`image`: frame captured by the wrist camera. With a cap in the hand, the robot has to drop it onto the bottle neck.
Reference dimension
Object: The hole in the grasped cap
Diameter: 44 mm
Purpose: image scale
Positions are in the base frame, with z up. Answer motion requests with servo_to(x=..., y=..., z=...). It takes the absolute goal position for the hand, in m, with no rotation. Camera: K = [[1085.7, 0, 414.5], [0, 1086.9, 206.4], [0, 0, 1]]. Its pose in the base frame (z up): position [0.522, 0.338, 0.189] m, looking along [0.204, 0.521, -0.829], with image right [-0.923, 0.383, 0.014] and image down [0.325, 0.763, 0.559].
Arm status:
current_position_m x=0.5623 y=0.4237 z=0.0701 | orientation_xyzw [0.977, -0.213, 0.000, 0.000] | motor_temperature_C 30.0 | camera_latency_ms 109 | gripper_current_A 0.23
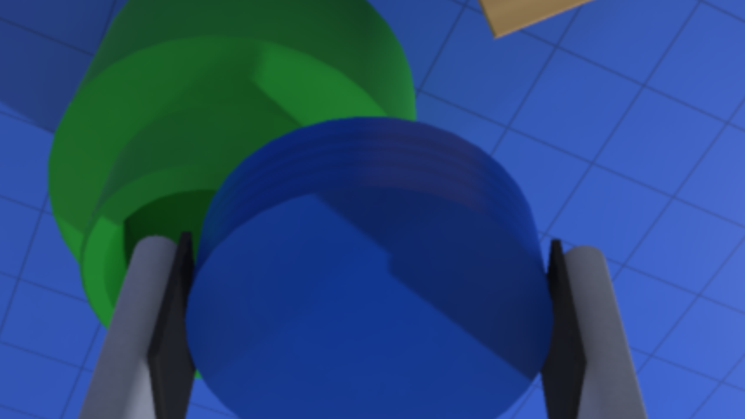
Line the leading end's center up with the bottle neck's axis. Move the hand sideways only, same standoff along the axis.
servo_to(x=0.5881, y=0.4233, z=0.0701)
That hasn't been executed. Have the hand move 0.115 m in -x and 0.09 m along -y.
servo_to(x=0.4473, y=0.3337, z=0.0701)
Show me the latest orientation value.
[0.977, -0.213, 0.000, 0.000]
